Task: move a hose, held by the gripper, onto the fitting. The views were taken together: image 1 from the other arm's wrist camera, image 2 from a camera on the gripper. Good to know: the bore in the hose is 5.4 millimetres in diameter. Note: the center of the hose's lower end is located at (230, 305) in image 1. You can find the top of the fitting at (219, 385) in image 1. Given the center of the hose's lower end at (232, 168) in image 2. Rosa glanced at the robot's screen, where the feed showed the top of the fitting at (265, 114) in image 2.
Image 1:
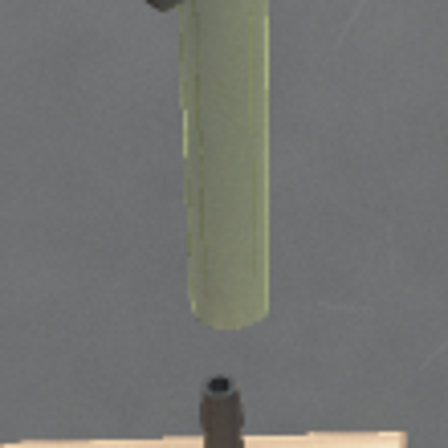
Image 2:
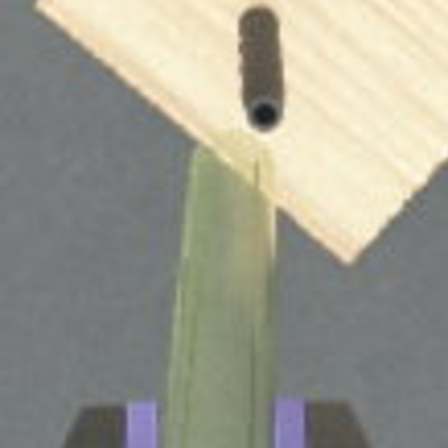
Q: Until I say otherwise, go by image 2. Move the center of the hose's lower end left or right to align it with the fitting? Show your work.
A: Leading end at (232, 168), fitting at (265, 114)
Gap along the axis ≈ 8.2 mm
Pushed straight on, it lands at (231, 130)
Its miss has a component of 34.6 px left
Scale that way ≈ 9.71 px/mm
Offset = 34.6 / 9.71 = 3.6 mm
Answer: Right
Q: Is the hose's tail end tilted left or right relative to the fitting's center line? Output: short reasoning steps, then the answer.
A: Leading end at (232, 168)
30 mm back along its center line: (223, 344)
If it were straight, that would be at (237, 344)
The difference has a component of 14.0 px left
At about 12.23 px/mm, that's 14.0 / 12.23 = 1.1 mm
Its tail end leans asin(1.1 / 30) = 2° that way, so its leading end points right
Answer: Left
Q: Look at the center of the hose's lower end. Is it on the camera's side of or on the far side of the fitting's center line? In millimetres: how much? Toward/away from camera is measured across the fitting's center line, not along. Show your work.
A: Image 2: leading end at (232, 168), fitting at (265, 114)
Image 1: leading end at (230, 305), fitting at (219, 385)
Let g be the gap along the axis, d the offset away from image 2's camera, and s the offset to the right in image 2
s ≈ -3.6 mm
In image 2 it looks 4.7 mm out along the axis: 0.42 g + 0.91 d + 0.02 s = 4.7
In image 1 it looks 8.3 mm out along the axis: 0.71 g + 0.53 d - 0.46 s = 8.3
Solving: g = 8.3 mm, d = 1.4 mm
Answer: 1.4 mm to the far side
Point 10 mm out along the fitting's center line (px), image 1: (214, 316)
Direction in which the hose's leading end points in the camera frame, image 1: [-0.01, 0.62, 0.79]
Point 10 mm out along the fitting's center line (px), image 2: (268, 160)
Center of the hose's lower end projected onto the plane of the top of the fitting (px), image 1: (233, 362)
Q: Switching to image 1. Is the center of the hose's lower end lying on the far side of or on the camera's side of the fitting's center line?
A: Far side
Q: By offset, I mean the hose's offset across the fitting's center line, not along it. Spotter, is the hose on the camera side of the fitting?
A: No
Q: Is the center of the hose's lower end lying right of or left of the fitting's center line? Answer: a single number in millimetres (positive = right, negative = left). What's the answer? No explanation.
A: 1.7
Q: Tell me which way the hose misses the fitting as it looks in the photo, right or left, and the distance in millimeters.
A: Right, 1.7 millimeters
